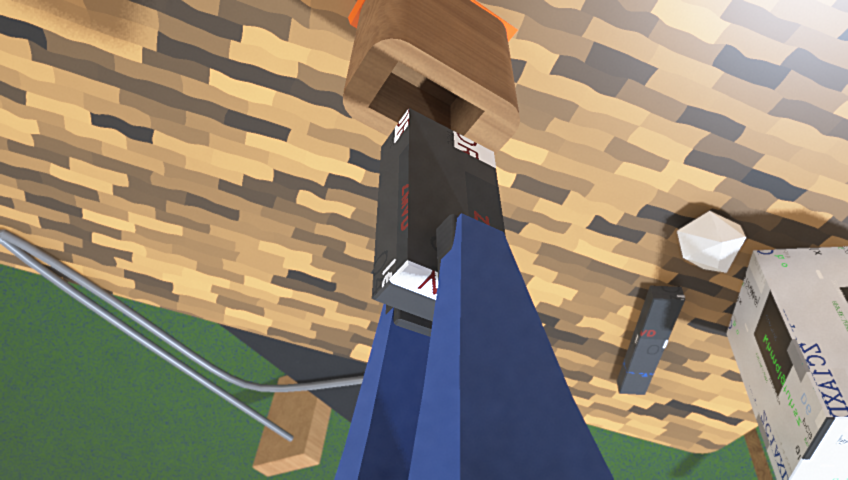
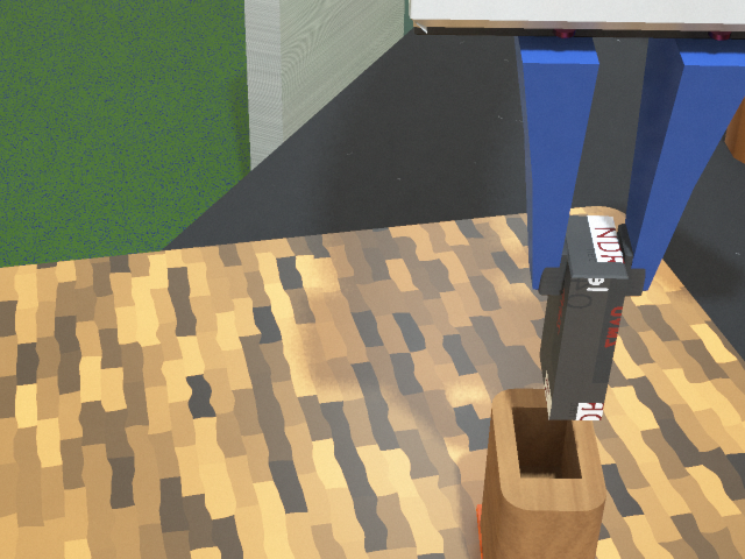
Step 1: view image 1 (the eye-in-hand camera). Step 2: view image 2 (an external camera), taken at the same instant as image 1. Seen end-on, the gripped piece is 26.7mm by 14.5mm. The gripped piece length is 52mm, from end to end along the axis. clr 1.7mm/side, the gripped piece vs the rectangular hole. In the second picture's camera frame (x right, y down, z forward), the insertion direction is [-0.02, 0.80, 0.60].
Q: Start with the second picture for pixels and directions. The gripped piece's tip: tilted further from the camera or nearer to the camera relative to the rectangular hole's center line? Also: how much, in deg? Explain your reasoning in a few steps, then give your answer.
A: If it were straight, the gripped piece would be seen about 49° from end-on
It's seen about 47° from end-on
Its rear end leans 49 - 47 = 2° nearer to the camera, so its tip points further from the camera
Final answer: further, 2°
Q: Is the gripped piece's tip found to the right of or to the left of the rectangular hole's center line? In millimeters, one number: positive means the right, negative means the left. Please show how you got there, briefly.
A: Tip at (569, 388), rectangular hole at (545, 441)
Gap along the axis ≈ 22.7 mm
Pushed straight in, it lands at (560, 445)
Its miss has a component of 15.3 px to the right
Scale that way ≈ 3.39 px/mm
Offset = 15.3 / 3.39 = 4.5 mm
Final answer: +4.5
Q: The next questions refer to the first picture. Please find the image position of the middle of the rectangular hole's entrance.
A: (426, 109)
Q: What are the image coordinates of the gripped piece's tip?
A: (437, 148)
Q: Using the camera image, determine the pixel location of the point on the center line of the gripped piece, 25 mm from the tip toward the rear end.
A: (440, 213)
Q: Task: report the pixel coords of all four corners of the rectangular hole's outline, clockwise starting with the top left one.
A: (398, 61), (484, 111), (451, 151), (368, 107)
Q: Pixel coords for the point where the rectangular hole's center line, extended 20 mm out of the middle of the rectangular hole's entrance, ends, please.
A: (425, 150)
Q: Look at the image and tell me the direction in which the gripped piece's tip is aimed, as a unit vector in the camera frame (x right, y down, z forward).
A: [0.00, -0.74, 0.68]
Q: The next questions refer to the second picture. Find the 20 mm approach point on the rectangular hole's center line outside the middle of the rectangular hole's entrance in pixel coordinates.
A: (552, 391)
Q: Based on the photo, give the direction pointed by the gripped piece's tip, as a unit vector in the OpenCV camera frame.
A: [-0.02, 0.78, 0.63]
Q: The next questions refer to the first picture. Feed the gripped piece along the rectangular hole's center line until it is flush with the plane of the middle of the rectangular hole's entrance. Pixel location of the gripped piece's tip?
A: (438, 100)
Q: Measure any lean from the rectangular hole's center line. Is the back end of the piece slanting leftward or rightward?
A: It slants rightward.
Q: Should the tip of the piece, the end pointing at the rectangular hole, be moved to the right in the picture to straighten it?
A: Yes
